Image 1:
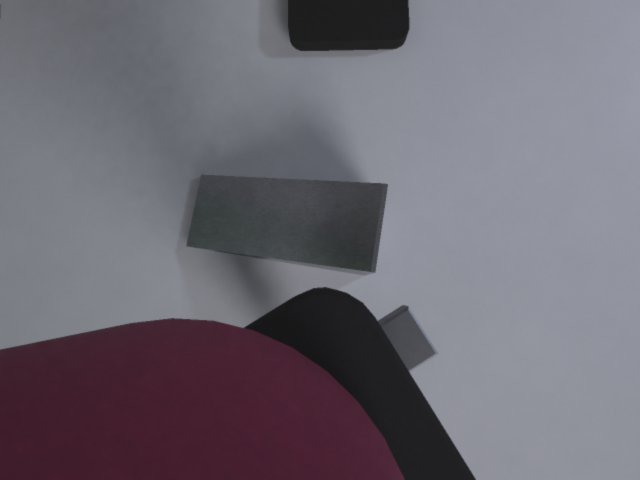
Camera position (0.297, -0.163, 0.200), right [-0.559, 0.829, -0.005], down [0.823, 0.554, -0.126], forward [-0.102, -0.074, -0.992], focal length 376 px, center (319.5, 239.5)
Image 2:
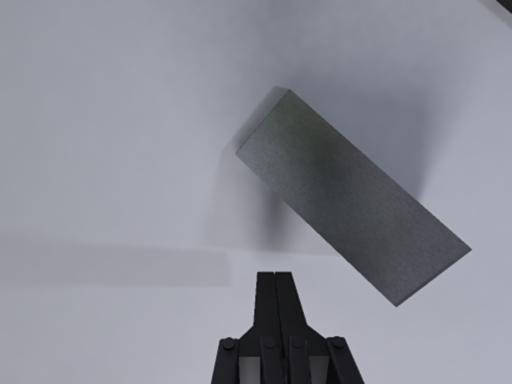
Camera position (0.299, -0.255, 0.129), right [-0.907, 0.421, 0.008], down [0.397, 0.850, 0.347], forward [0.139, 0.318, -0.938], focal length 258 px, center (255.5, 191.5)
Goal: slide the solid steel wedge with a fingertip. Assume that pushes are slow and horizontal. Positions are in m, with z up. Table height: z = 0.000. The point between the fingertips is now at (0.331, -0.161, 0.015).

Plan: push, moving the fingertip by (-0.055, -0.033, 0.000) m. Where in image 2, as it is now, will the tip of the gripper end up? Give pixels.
(352, 199)

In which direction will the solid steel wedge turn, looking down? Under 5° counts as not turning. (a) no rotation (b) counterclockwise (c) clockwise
c

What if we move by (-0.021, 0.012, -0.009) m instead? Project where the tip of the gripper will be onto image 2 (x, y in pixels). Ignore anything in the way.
(313, 281)

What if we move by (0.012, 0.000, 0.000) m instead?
(254, 296)

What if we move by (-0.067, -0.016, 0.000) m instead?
(385, 218)
